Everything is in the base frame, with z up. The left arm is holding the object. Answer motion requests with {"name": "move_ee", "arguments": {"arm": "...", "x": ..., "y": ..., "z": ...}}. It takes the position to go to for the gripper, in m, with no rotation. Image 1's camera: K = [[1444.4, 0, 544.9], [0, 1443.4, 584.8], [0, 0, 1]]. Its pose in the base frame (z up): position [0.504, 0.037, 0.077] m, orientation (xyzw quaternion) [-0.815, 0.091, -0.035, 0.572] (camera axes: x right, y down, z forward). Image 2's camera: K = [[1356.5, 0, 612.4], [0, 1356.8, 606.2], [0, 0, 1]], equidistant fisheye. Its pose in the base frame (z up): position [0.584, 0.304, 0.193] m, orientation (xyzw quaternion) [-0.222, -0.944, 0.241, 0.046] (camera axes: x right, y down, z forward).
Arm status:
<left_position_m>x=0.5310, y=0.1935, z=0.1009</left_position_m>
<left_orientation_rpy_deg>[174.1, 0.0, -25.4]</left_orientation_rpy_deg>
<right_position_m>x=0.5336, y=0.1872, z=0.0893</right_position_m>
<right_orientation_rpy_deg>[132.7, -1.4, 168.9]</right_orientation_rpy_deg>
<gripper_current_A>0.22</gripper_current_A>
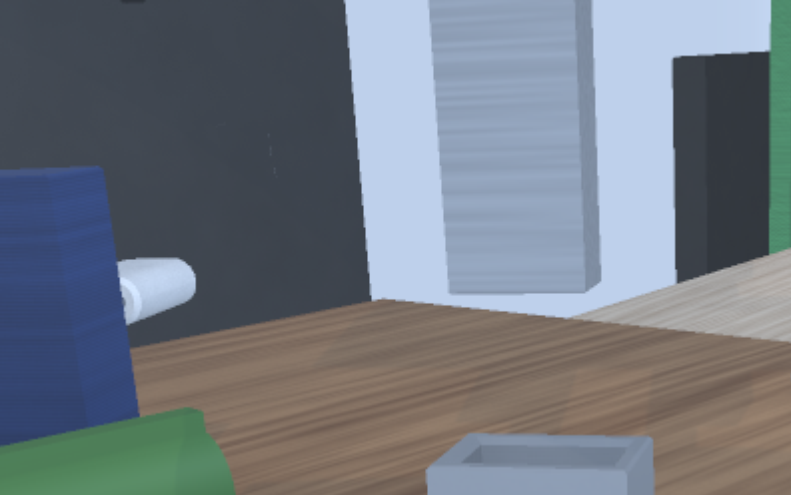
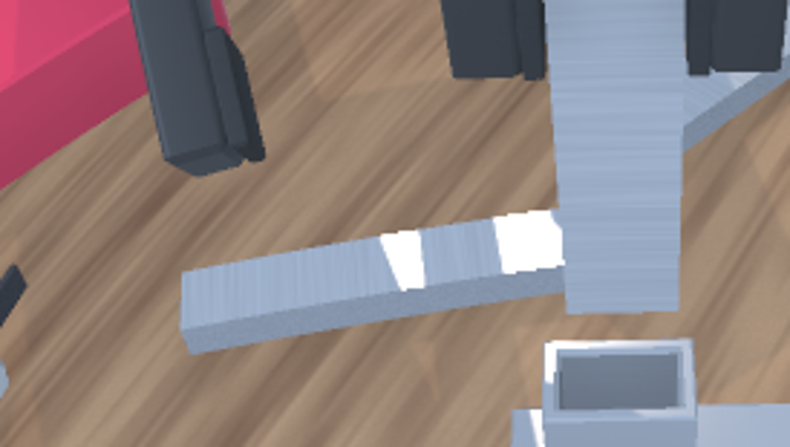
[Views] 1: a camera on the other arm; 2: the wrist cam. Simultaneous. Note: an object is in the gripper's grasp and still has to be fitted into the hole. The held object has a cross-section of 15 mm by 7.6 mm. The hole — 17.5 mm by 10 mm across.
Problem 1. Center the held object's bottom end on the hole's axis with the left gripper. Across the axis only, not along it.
{"name": "move_ee", "arguments": {"arm": "left", "x": 0.5319, "y": 0.1937, "z": 0.1009}}
